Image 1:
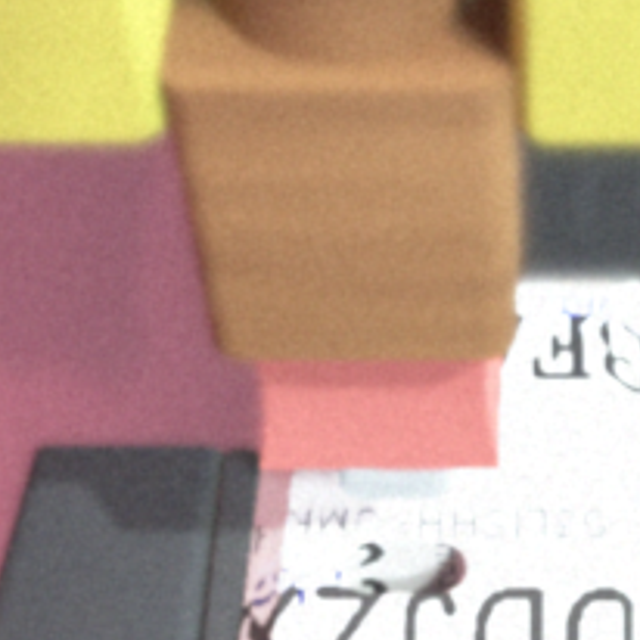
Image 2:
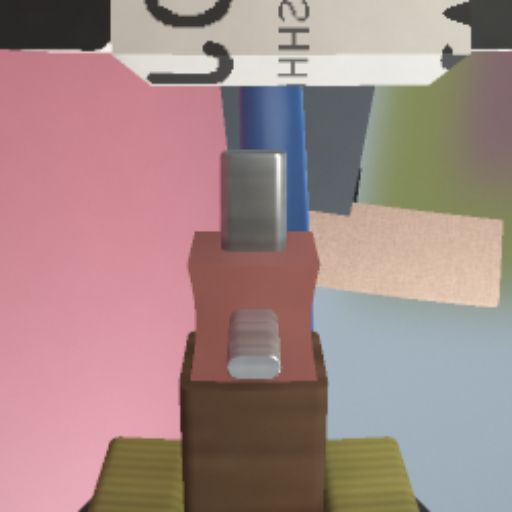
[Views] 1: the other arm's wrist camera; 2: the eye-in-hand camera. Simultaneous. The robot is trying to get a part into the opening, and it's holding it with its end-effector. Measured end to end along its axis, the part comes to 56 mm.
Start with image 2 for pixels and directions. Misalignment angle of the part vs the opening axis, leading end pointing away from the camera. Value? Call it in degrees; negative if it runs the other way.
0
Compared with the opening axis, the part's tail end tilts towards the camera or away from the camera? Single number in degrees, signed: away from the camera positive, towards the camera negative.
0
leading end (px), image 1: [396, 482]
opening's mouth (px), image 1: [404, 563]
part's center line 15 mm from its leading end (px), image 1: [375, 270]
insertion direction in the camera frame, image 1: [0.01, 0.73, 0.68]
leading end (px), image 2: [253, 152]
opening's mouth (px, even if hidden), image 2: [253, 60]
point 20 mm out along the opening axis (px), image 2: [253, 315]
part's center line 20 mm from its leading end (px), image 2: [253, 391]
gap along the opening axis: 6.9 mm
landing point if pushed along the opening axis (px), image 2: [253, 60]
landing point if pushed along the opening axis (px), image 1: [404, 563]
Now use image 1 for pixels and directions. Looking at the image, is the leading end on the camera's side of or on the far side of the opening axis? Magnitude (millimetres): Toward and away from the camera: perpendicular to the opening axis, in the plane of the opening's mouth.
0.0 mm
